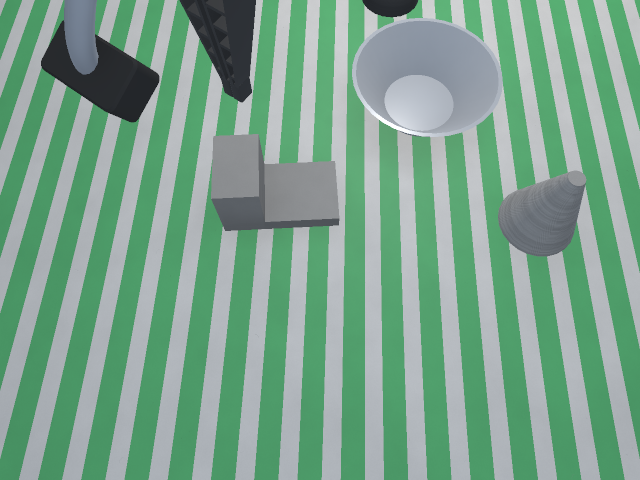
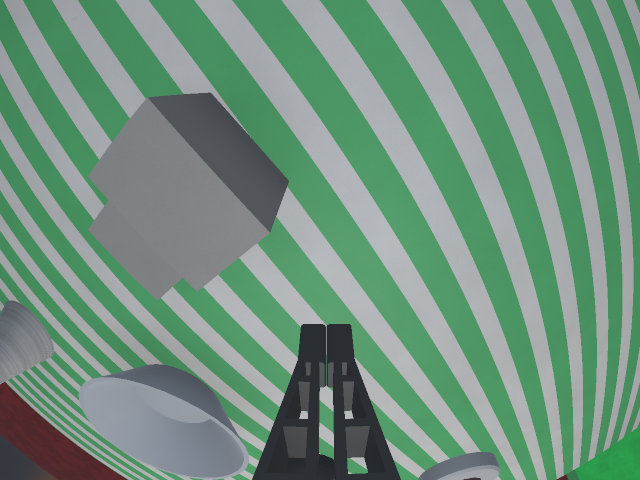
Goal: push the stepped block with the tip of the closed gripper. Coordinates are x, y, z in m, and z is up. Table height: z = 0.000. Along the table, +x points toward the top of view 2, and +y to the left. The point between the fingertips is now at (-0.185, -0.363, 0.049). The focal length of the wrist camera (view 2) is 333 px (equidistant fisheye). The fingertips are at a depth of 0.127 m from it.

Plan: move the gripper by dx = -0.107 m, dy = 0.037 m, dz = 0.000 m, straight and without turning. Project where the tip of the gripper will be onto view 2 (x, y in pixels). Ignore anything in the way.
(264, 458)

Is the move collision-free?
Yes

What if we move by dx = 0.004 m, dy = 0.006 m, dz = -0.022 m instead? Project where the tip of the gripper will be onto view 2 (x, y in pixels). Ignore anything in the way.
(311, 296)

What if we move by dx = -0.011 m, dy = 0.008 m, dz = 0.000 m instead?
(305, 356)
